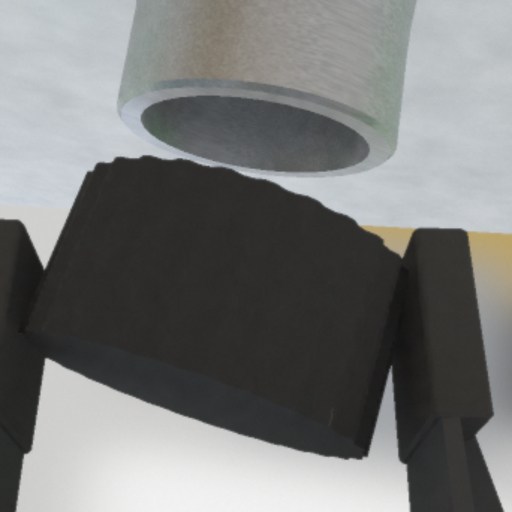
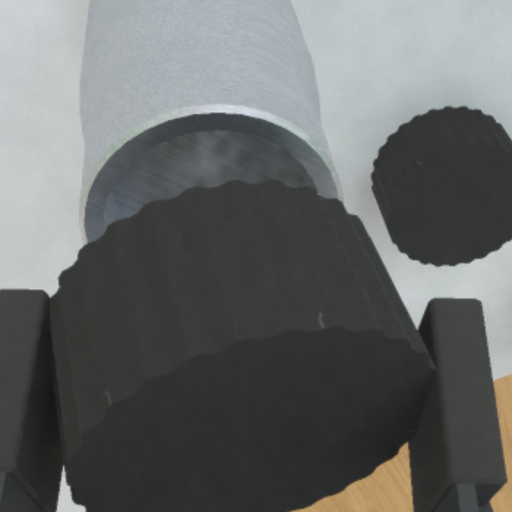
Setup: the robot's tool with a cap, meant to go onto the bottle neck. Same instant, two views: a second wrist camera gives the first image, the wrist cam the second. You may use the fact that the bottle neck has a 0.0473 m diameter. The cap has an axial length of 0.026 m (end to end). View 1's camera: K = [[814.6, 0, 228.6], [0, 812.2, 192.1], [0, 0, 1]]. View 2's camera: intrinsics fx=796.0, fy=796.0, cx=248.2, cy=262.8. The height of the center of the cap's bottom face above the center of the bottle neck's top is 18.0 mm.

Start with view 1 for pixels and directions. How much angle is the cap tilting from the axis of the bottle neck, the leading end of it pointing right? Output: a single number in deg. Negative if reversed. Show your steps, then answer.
Leading end at (243, 240)
20 mm back along its center line: (203, 358)
If it were straight, that would be at (224, 365)
The difference has a component of 21.8 px left
At about 6.51 px/mm, that's 21.8 / 6.51 = 3.3 mm
Its rear end leans asin(3.3 / 20) = 9° that way, so its leading end points right
Final answer: +9
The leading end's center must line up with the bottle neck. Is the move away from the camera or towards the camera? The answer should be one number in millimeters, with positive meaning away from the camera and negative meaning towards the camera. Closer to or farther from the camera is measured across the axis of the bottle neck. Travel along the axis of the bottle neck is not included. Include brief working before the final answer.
View 1: leading end at (243, 240), bottle neck at (254, 138)
View 2: leading end at (216, 304), bottle neck at (213, 225)
Let g be the gap along the axis, d the offset away from view 1's camera, and s the offset to the right in view 1
s ≈ 0.8 mm
In view 1 it looks 16.4 mm out along the axis: 0.95 g + 0.3 d = 16.4
In view 2 it looks 12.9 mm out along the axis: 0.61 g - 0.79 d - 0.07 s = 12.9
Solving: g = 18.0 mm, d = -2.5 mm
Final answer: +2.5
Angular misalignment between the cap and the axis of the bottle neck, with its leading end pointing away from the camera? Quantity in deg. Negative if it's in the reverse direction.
+8
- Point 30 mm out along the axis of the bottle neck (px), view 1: (226, 315)
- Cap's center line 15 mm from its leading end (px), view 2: (239, 380)
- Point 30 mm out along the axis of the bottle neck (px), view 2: (227, 347)
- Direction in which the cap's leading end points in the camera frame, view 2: [-0.26, -0.73, 0.63]
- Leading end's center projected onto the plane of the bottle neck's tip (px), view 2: (209, 236)
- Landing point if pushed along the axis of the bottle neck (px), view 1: (259, 135)
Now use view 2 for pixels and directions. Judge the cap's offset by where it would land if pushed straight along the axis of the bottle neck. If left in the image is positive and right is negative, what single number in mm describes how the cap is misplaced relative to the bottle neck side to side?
+1.0 mm
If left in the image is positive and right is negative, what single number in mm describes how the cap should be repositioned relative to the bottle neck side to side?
-1.0 mm
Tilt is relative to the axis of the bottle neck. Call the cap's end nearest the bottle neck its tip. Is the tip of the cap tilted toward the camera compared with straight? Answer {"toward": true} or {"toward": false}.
{"toward": true}
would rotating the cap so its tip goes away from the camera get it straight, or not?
yes
